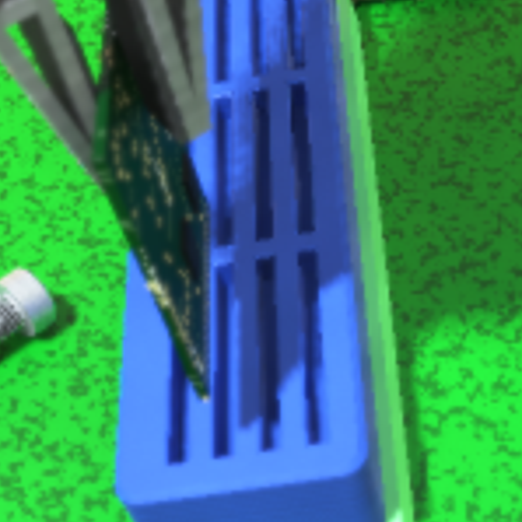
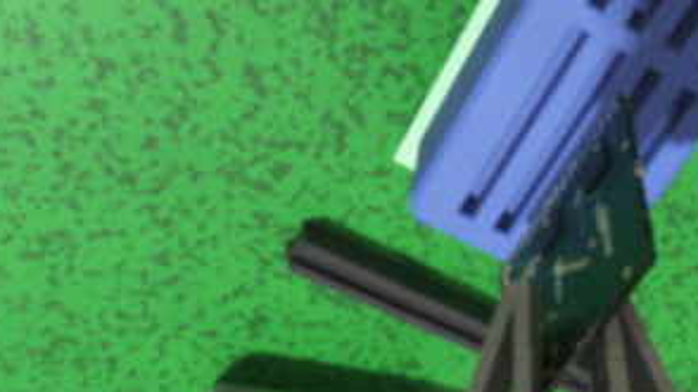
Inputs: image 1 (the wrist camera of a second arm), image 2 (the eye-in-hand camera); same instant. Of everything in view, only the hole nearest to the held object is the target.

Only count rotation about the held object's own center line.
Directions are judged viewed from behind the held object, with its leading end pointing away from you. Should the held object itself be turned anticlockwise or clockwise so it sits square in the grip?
anticlockwise
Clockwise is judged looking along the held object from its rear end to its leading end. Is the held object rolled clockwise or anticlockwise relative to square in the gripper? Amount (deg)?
30 deg clockwise
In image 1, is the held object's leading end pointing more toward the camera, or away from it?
away
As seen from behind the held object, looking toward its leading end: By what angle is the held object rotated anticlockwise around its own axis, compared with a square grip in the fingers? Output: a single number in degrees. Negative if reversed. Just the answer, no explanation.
-30
